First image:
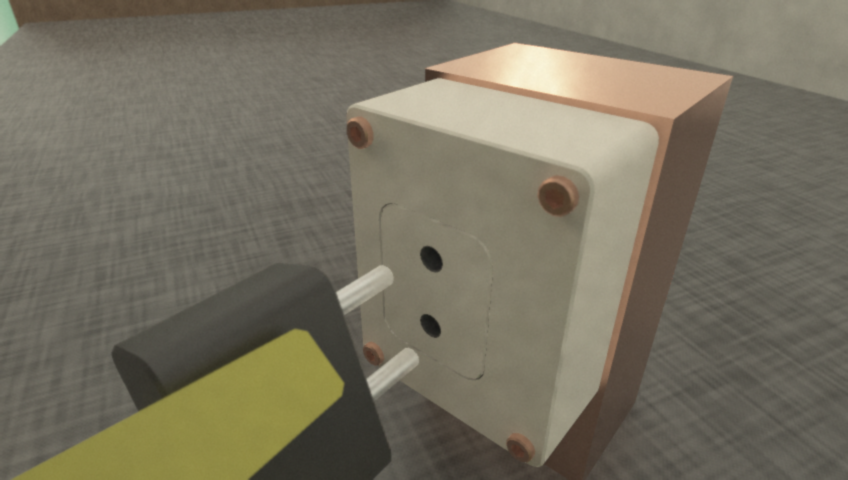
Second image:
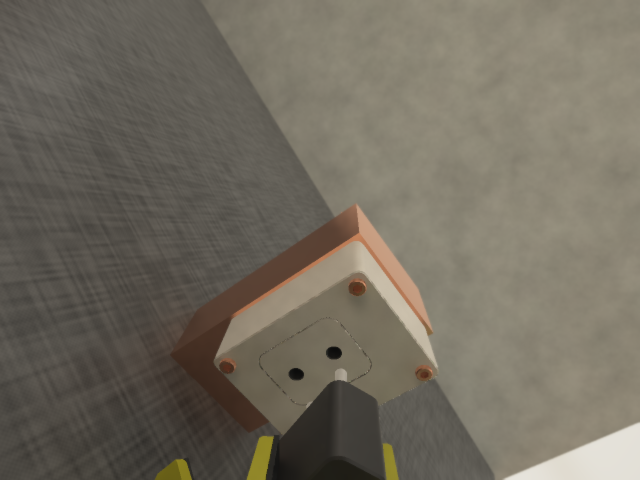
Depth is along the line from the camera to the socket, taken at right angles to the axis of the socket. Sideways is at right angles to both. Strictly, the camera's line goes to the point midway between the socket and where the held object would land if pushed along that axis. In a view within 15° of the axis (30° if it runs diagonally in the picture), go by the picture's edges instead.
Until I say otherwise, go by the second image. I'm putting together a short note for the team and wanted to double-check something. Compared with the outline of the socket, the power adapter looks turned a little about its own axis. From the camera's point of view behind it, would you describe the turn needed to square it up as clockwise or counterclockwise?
Clockwise
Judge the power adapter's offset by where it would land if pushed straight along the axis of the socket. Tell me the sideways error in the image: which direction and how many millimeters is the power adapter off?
Right, 5.2 mm
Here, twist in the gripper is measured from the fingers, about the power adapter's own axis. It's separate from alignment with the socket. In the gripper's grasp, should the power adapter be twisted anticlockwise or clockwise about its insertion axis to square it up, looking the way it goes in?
Anticlockwise
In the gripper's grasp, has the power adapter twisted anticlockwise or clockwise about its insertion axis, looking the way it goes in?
Clockwise
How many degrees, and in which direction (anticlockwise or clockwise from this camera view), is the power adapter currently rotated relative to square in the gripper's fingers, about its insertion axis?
32°, clockwise
